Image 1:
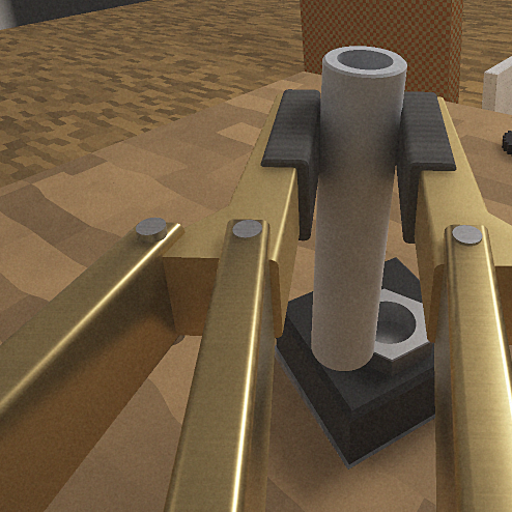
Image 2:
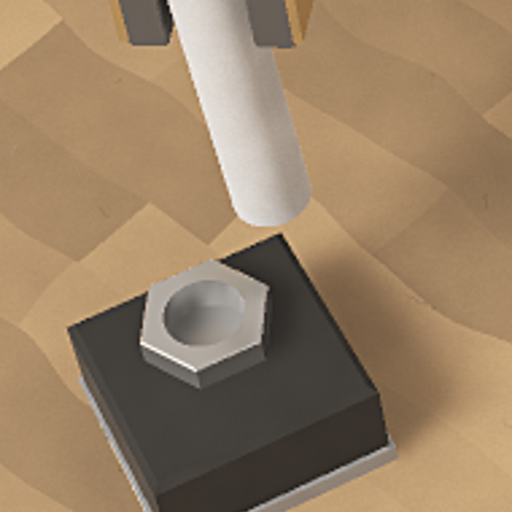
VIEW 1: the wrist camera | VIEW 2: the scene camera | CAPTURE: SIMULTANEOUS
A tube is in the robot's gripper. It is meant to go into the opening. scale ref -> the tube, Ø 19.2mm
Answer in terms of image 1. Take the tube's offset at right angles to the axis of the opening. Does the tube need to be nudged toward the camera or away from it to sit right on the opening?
Away from it
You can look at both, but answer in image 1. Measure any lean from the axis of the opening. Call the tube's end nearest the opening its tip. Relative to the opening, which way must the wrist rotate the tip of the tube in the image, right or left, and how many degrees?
Right, 3 degrees
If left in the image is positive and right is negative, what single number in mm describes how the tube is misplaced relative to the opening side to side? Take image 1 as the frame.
+14.5 mm
